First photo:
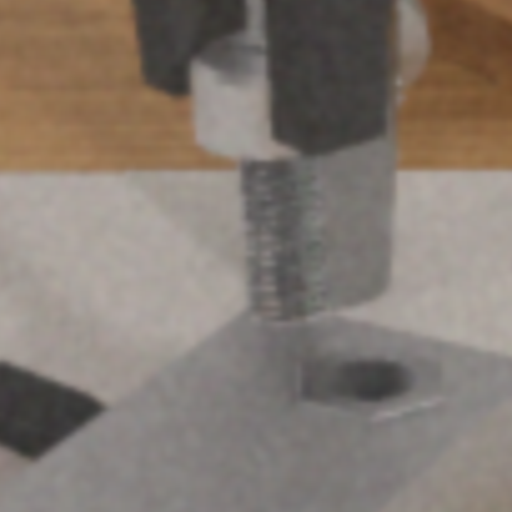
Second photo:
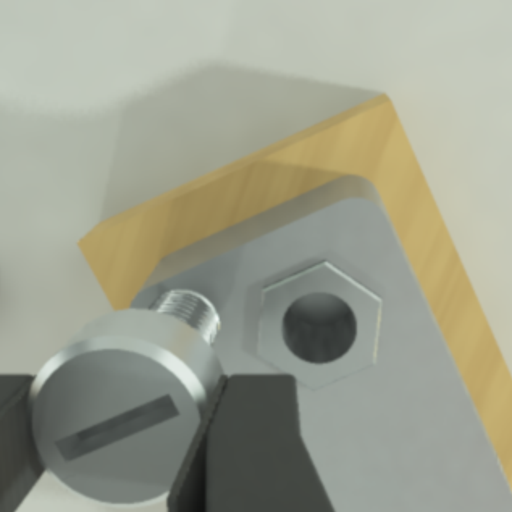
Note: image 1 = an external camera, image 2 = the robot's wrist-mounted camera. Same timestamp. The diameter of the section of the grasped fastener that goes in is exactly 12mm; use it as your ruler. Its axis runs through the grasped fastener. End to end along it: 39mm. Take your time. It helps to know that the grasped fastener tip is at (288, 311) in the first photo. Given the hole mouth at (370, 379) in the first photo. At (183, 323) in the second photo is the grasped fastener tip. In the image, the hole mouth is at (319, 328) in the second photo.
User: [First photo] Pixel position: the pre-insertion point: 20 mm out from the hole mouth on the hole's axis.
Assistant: (368, 245)
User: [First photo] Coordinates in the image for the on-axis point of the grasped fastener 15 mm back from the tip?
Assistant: (282, 212)
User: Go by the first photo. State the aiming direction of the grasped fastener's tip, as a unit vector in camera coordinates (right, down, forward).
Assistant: [0.07, 0.92, 0.38]
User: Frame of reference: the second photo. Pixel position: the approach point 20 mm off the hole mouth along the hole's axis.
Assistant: (318, 374)
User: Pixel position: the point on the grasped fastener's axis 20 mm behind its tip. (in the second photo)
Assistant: (154, 369)
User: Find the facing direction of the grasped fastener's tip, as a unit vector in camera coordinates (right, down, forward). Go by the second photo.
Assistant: [0.00, -0.25, 0.97]
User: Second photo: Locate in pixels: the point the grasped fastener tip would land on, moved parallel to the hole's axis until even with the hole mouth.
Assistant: (185, 320)
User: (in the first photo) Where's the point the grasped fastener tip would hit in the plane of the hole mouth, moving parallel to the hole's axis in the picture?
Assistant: (288, 320)
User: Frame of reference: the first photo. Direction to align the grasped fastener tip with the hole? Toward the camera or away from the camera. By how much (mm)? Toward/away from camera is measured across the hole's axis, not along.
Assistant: toward, 19 mm
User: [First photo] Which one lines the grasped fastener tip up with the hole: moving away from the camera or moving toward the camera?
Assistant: toward
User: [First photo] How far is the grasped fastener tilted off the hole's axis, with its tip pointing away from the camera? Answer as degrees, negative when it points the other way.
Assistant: -2.6
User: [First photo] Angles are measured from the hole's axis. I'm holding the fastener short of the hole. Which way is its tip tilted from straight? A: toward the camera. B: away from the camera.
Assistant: A
